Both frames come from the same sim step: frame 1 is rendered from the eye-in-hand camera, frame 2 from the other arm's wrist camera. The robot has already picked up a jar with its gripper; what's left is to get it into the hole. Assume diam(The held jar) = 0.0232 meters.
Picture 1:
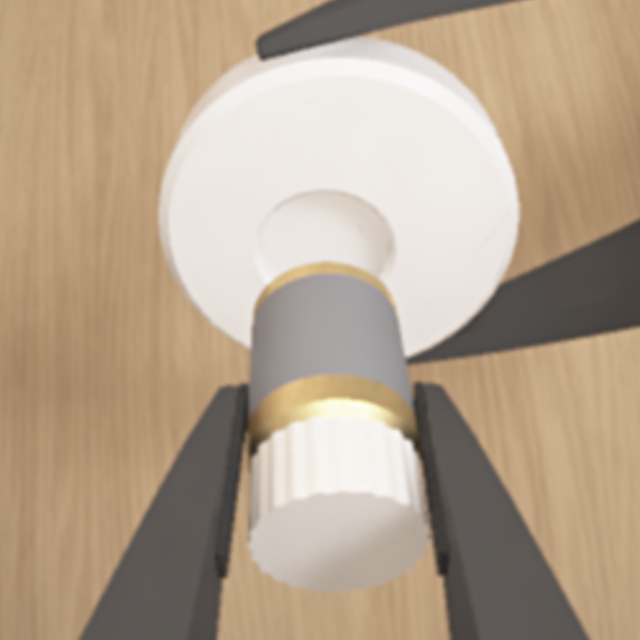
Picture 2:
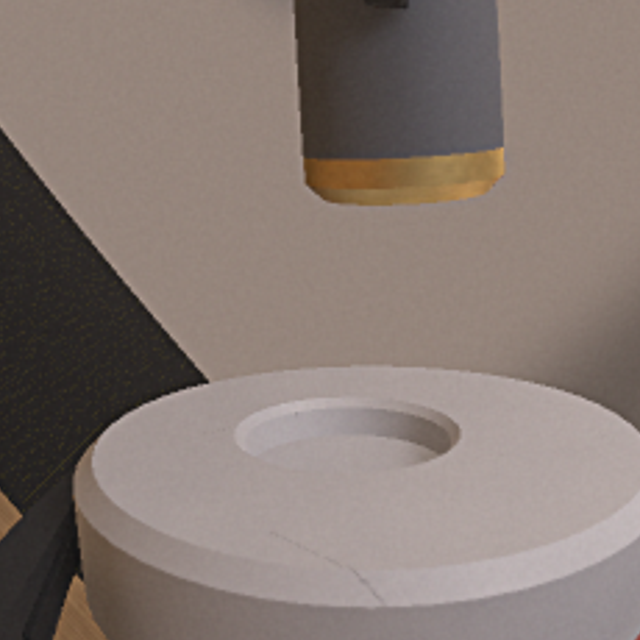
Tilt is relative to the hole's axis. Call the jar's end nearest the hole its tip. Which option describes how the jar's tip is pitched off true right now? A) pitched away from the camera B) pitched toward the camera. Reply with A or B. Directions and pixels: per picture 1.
B
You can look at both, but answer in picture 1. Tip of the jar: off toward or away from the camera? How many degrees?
Toward, 3°
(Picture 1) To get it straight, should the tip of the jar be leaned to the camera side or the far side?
Lean it 3° to the far side.
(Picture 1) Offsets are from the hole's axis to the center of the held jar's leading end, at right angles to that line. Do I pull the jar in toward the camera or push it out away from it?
Push it out away from the camera, 7.0 mm.
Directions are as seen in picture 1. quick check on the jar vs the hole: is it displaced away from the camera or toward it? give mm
toward the camera, 7.0 mm
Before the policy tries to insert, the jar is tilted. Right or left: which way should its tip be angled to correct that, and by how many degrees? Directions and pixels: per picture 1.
Right, 2 degrees
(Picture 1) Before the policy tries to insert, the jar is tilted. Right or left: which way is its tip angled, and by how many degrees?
Left, 2 degrees
